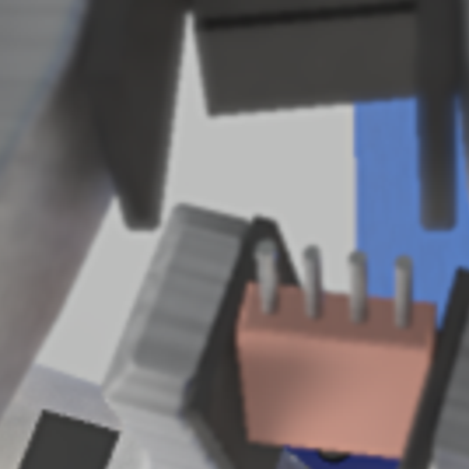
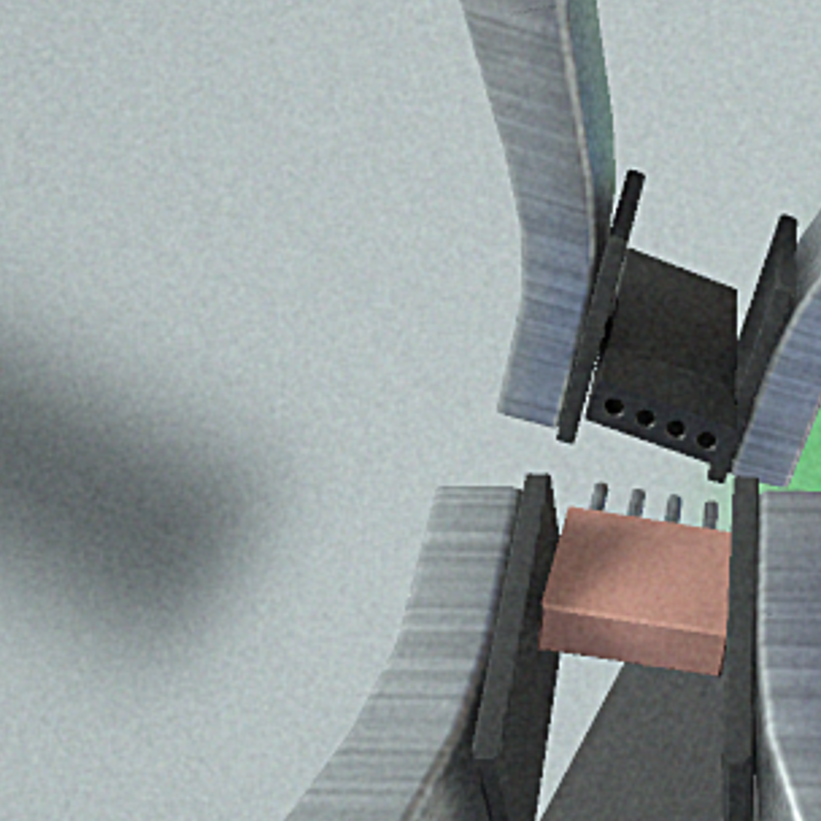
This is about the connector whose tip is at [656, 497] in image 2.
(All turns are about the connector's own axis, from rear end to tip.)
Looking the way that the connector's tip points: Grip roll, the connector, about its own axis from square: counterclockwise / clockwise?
clockwise
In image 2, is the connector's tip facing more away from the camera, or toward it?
away
